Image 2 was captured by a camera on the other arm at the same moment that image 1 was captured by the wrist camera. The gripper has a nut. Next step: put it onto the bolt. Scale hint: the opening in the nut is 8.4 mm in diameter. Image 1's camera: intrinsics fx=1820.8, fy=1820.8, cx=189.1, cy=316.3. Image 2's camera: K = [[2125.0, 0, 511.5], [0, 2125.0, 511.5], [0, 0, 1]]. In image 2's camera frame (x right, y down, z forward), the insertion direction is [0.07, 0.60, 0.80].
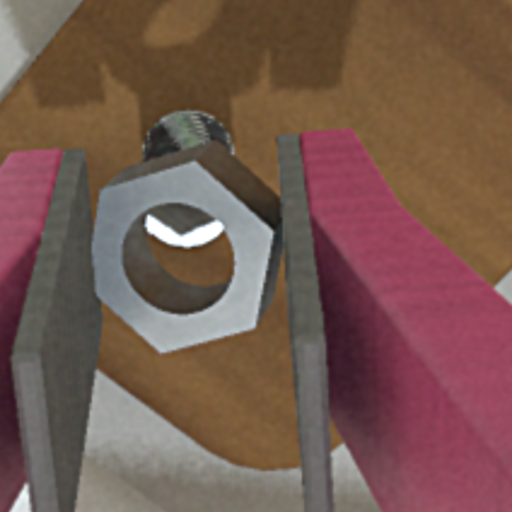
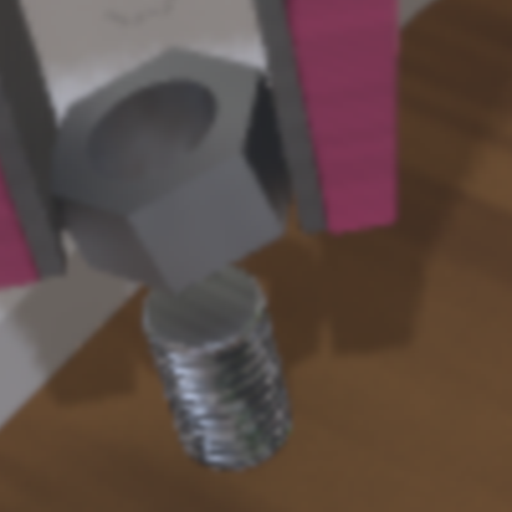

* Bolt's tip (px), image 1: [186, 201]
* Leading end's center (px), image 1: [200, 232]
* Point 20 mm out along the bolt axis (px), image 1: [181, 299]
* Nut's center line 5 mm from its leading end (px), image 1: [184, 252]
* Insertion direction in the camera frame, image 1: [0.02, -0.39, 0.92]
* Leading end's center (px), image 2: [198, 211]
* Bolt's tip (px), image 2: [202, 304]
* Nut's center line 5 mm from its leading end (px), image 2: [163, 150]
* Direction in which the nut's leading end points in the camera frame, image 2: [0.30, 0.61, 0.74]
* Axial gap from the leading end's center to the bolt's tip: 7.8 mm
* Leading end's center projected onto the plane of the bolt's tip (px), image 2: [221, 298]
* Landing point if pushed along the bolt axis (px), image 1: [201, 197]
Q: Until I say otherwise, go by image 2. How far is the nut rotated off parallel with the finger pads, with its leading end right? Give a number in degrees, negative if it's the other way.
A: 13
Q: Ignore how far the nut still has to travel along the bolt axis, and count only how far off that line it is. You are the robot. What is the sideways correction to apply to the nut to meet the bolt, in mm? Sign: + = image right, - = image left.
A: -1.2 mm
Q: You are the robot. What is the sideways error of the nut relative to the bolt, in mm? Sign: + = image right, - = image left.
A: +1.2 mm
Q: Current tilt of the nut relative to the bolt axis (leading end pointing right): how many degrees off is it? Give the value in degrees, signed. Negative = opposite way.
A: 12
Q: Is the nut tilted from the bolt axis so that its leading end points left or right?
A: Right
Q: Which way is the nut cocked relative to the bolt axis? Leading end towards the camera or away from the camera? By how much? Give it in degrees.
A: Towards, 6°
